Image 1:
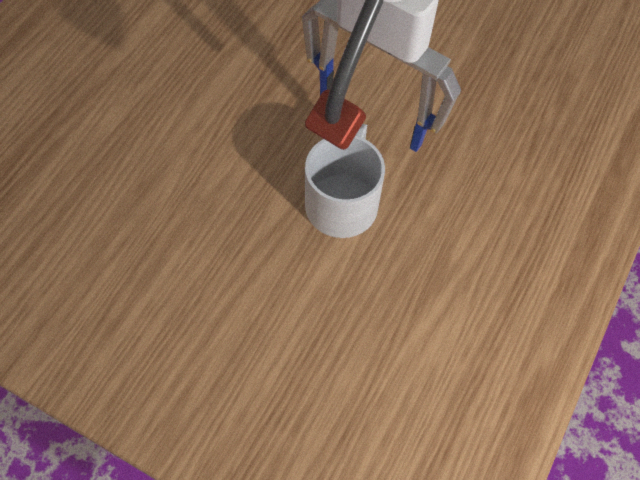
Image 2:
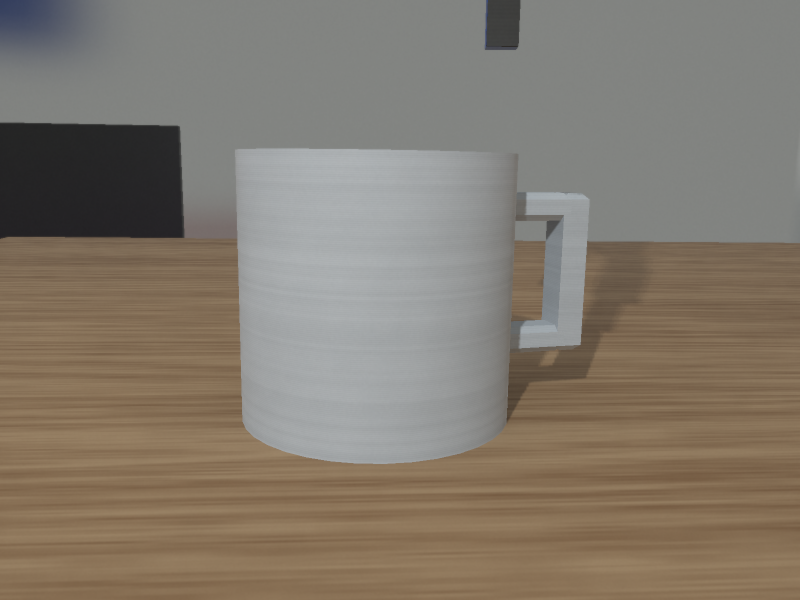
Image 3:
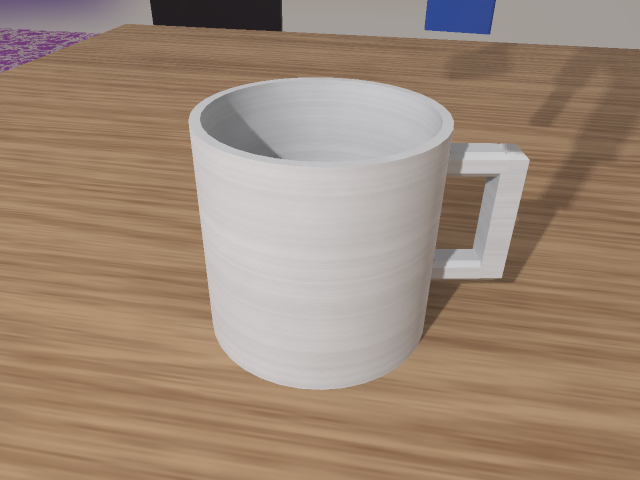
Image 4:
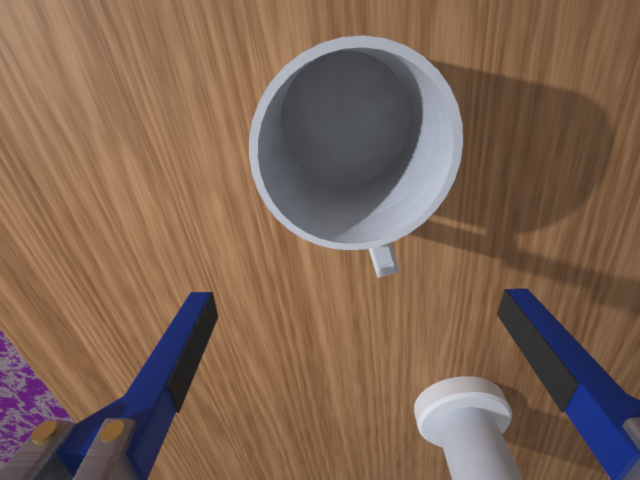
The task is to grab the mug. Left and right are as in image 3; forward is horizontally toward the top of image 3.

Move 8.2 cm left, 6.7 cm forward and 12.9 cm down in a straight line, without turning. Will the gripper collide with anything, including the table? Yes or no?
Yes
